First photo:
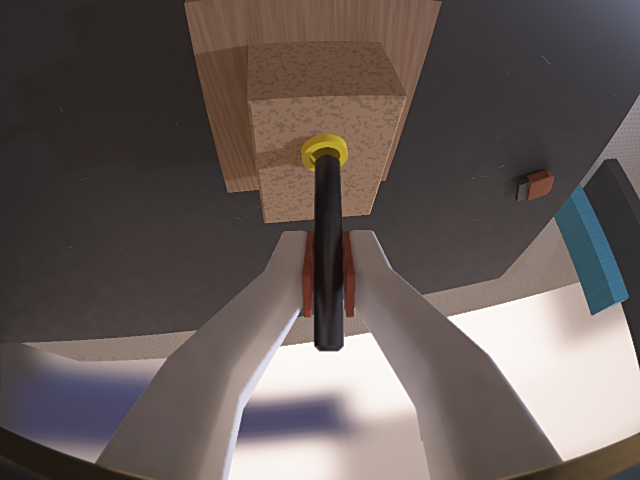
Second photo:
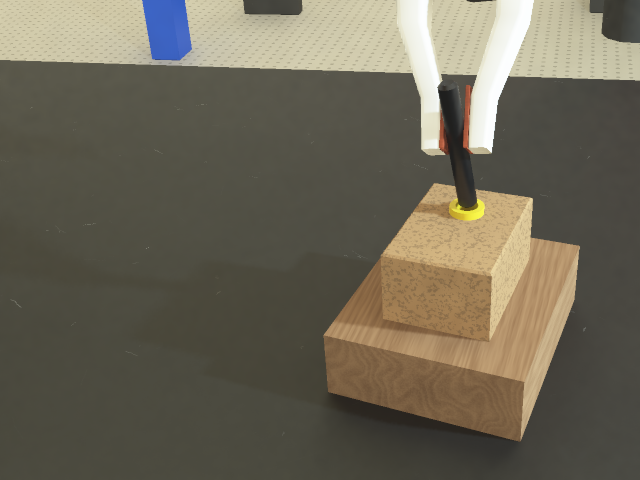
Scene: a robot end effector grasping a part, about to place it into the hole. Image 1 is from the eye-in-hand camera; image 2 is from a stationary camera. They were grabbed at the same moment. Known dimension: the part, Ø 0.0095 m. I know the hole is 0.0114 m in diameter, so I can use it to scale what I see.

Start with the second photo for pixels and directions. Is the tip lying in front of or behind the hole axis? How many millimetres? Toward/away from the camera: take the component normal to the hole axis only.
0.3 mm in front

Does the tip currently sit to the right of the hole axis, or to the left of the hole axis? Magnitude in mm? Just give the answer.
0.6 mm right

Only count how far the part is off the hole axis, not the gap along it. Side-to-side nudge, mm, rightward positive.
-0.6 mm

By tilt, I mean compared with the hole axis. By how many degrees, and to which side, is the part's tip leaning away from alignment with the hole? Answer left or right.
9 degrees, right

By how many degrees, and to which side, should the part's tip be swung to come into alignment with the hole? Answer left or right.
9 degrees, left

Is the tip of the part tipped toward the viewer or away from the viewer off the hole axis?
Away

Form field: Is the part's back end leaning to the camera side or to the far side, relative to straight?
The back end leans 6° to the camera side.
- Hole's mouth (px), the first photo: (325, 157)
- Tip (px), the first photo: (327, 159)
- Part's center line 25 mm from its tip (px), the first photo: (328, 221)
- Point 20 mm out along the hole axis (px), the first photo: (333, 201)
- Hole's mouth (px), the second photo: (466, 205)
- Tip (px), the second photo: (468, 204)
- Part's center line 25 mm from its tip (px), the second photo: (460, 162)
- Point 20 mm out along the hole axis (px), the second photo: (467, 169)
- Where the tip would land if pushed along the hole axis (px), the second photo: (468, 205)
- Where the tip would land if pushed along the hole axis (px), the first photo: (327, 157)

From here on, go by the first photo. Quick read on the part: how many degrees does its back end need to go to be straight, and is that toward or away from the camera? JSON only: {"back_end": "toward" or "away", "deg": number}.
{"back_end": "toward", "deg": 6}

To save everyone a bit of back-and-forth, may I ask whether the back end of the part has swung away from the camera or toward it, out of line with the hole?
Away
